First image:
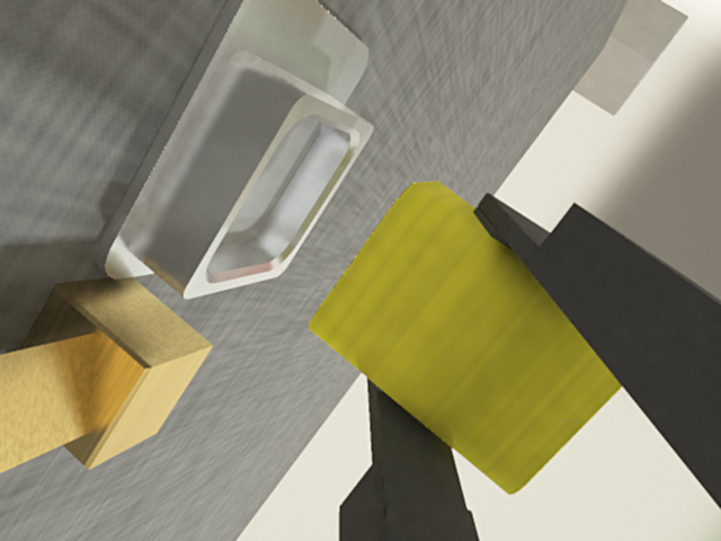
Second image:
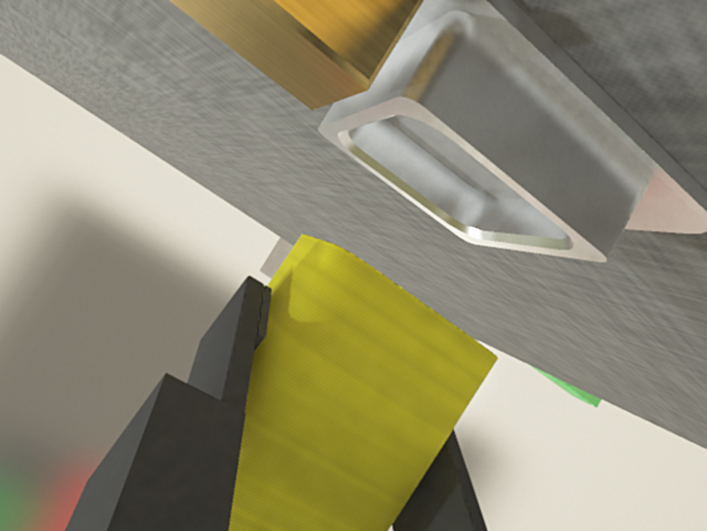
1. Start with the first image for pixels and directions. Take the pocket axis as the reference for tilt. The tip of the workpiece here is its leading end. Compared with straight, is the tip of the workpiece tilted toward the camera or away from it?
The tip is tilted 2.5° toward the camera.

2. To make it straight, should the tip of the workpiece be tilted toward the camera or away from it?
The tip should be tilted 2.5° away from the camera.

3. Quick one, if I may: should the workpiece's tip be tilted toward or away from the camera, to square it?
Away

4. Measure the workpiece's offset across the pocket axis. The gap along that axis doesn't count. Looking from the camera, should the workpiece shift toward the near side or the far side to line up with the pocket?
Near side

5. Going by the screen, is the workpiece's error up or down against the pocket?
The error is up on the screen.

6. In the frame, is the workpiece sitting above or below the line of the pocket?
Above

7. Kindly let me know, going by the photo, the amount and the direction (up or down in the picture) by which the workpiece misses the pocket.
Up, 4.4 mm
